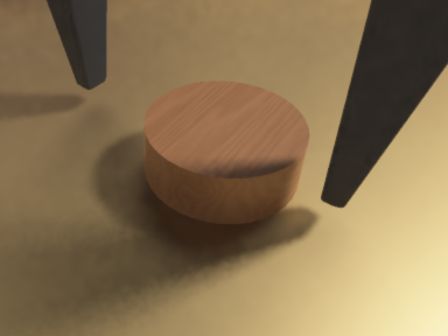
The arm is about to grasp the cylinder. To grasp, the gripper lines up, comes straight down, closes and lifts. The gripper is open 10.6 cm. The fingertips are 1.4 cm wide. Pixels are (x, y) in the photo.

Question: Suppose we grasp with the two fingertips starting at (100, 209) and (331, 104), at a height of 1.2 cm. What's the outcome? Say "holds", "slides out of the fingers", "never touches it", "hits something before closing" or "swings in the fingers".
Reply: holds
